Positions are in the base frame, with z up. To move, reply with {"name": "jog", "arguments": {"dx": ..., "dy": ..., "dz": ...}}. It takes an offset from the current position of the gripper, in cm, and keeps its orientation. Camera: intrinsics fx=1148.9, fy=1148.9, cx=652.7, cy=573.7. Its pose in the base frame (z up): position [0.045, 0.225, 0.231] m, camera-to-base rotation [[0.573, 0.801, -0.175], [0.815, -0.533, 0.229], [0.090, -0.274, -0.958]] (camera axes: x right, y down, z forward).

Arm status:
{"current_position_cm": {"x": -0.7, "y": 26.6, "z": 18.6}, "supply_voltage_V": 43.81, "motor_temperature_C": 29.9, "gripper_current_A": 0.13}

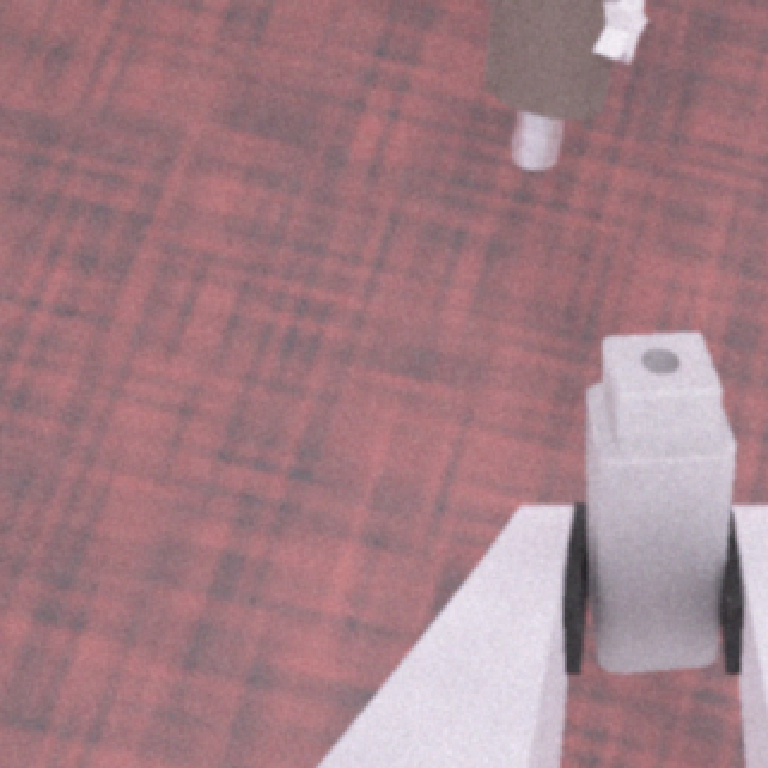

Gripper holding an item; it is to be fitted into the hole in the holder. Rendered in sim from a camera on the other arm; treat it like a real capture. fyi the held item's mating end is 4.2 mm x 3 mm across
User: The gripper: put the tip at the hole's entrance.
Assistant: {"name": "jog", "arguments": {"dx": 1.2, "dy": 0.5, "dz": -1.7}}
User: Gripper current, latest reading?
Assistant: 0.13 A
